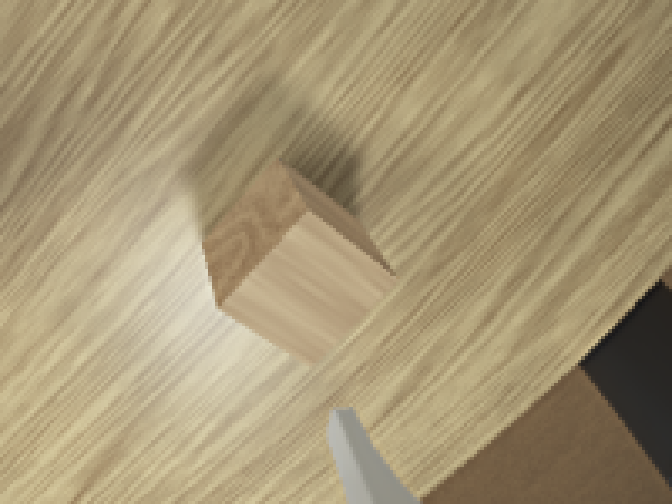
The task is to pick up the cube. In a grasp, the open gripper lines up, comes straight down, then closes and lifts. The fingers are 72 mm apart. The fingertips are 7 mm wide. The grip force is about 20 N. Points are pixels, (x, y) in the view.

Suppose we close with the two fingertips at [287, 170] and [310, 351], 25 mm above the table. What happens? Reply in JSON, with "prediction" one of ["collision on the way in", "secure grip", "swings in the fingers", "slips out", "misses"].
{"prediction": "secure grip"}
